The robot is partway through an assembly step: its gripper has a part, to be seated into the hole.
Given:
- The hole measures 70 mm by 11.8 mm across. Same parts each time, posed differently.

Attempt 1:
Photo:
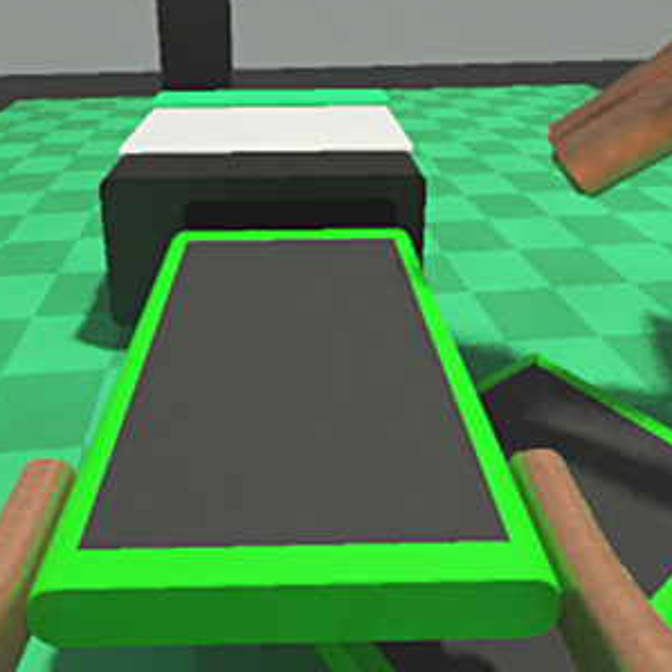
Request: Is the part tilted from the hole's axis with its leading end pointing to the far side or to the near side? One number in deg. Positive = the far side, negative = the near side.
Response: 0.0

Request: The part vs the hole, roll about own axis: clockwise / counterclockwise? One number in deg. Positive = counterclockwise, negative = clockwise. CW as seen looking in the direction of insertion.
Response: 0.0

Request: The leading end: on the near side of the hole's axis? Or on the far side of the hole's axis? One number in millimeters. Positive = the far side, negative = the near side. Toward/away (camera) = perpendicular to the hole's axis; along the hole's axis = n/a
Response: 0

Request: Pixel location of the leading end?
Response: (290,247)

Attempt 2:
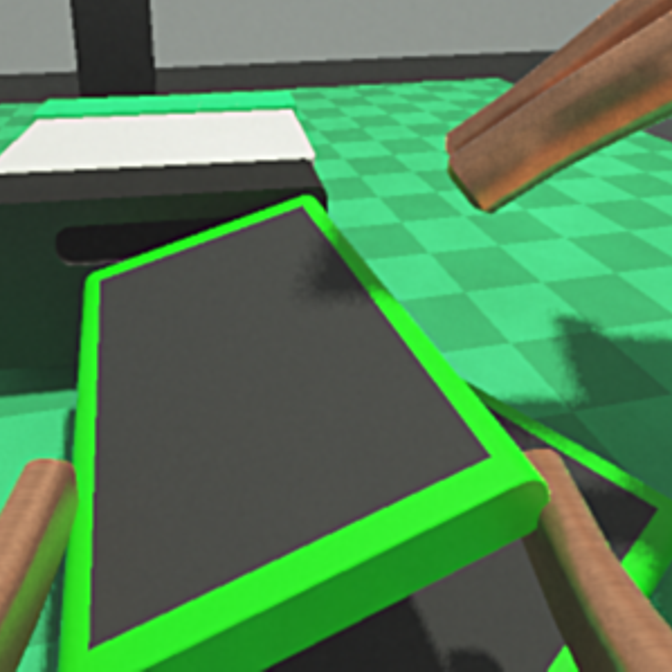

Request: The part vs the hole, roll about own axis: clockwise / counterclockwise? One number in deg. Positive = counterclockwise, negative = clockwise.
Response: 14.4

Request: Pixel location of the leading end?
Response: (207,248)

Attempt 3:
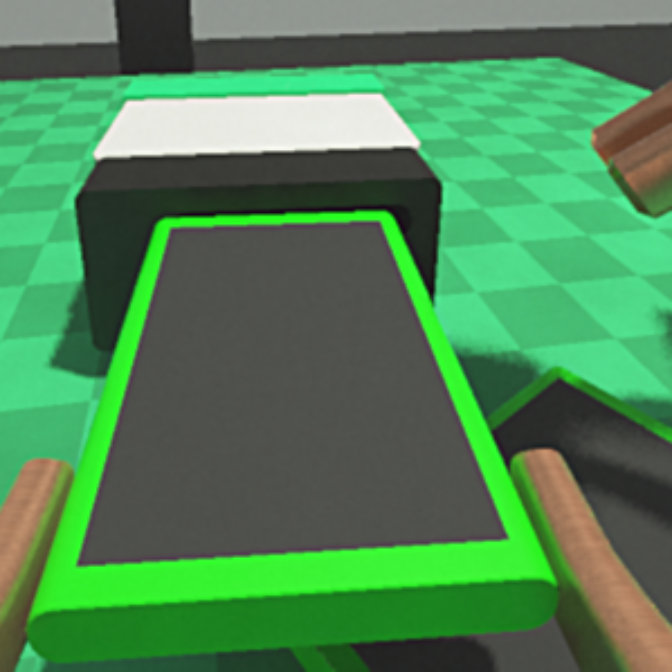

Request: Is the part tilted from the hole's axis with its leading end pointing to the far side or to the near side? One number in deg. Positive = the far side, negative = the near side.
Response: -0.5

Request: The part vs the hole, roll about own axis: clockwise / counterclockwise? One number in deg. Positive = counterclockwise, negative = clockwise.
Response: 0.0

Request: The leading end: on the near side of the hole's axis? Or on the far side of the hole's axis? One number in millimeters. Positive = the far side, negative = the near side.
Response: -1

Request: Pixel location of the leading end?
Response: (276,231)

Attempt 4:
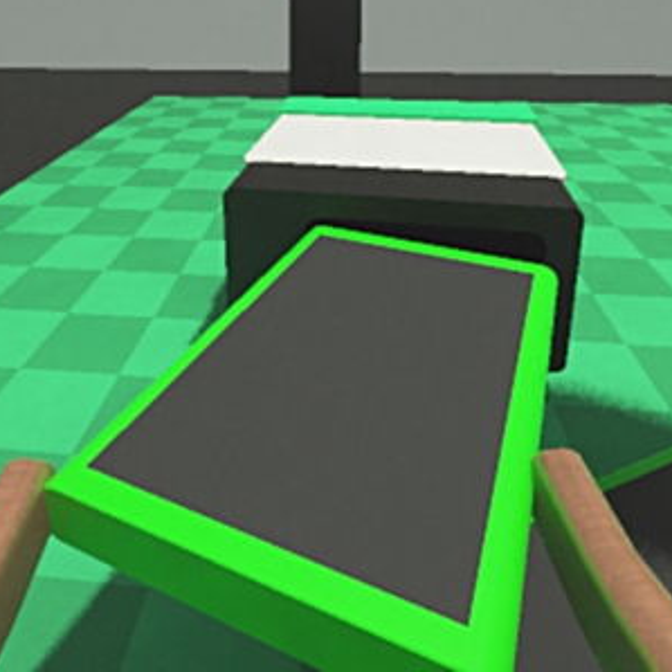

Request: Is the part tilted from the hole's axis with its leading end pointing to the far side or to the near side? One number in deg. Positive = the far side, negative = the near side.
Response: 1.0

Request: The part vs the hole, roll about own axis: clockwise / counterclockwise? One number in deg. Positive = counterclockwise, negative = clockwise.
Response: 0.0

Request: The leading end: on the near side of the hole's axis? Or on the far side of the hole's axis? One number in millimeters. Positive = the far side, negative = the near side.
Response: 0

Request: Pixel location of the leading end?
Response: (423,261)

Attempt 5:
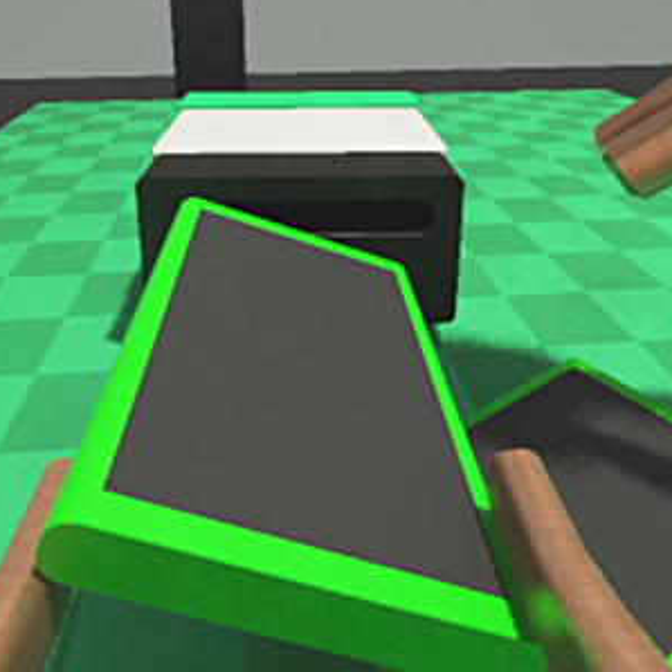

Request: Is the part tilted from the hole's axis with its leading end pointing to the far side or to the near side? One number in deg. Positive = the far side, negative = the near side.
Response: -0.5

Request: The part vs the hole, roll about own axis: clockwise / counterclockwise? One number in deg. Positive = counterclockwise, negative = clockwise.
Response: -20.4

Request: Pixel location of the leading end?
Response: (293,247)

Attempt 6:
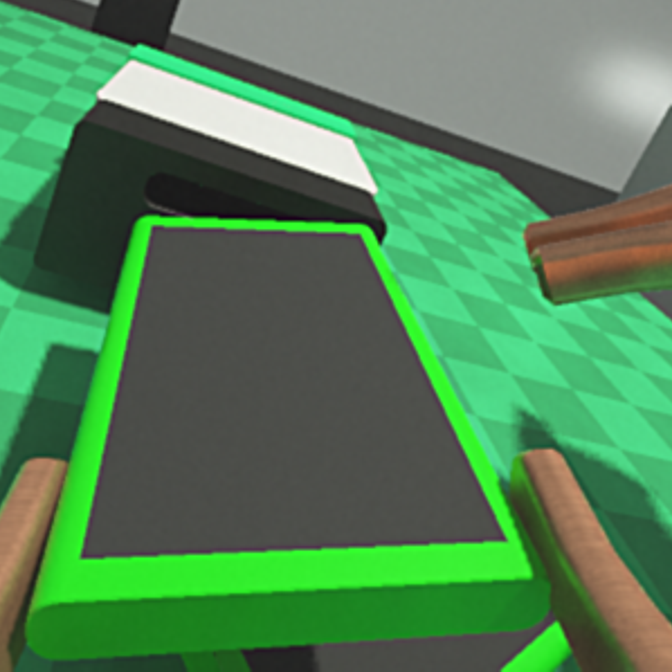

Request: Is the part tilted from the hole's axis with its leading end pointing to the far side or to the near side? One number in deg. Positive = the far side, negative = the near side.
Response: -1.2

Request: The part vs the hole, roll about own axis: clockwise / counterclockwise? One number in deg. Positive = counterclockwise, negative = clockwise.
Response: 15.6

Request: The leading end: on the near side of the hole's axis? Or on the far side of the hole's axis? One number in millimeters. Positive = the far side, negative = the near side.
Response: -5

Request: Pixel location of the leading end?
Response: (255,237)

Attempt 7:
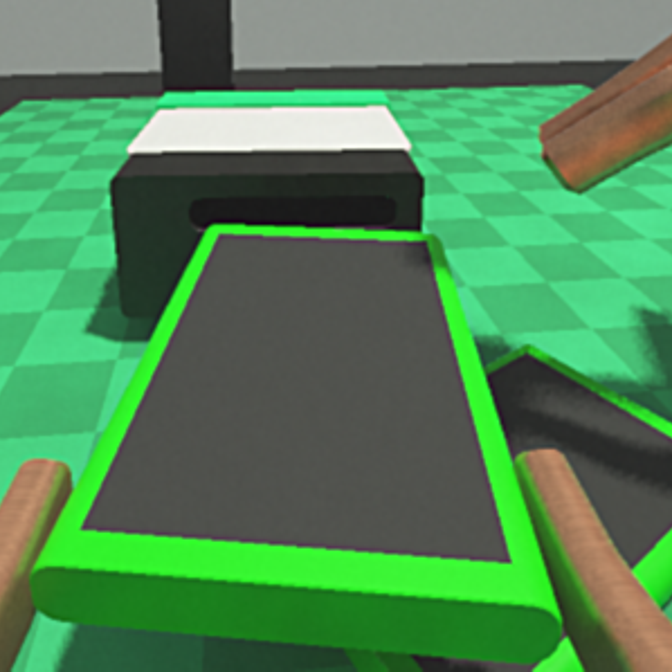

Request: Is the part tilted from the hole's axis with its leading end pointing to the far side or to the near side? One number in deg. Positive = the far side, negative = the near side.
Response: -0.1

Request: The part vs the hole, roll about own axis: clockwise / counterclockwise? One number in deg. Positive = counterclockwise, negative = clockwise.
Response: -0.6

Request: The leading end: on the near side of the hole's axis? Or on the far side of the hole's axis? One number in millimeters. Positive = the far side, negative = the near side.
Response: -2

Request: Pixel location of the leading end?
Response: (321,245)

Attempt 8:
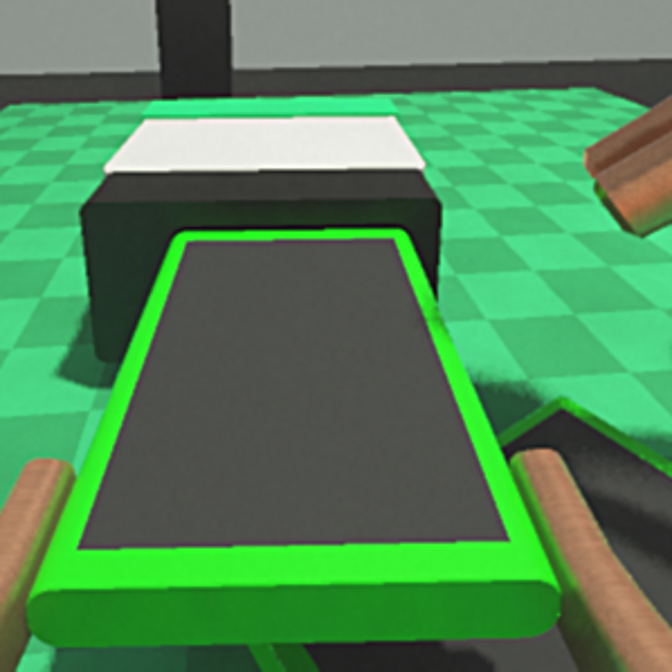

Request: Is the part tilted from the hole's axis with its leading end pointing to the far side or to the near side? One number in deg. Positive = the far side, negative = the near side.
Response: 0.1

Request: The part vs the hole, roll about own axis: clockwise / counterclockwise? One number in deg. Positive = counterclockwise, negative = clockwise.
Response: 0.0

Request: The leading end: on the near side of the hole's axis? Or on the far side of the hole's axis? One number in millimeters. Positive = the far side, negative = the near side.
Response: 0

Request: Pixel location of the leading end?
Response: (290,247)
